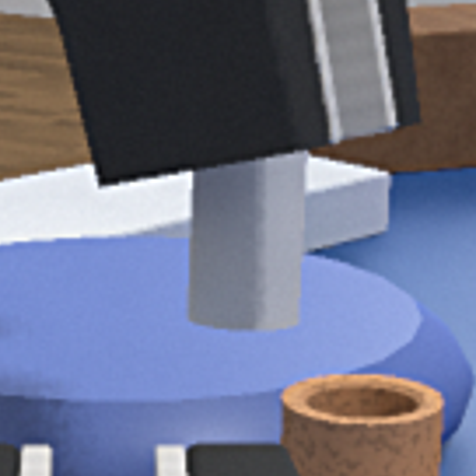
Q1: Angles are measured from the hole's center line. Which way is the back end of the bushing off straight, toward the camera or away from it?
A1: Away from the camera, by 5°.
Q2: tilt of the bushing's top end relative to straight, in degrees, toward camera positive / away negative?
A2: -5°
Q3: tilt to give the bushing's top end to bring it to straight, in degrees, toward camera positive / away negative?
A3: +5°
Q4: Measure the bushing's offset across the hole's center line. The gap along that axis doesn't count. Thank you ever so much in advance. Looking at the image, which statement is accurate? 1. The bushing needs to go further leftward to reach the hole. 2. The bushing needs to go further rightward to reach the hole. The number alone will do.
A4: 2
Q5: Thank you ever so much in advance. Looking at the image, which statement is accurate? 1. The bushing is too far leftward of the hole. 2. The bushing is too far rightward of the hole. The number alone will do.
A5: 1
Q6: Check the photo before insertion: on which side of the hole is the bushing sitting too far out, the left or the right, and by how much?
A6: The left, 13 mm
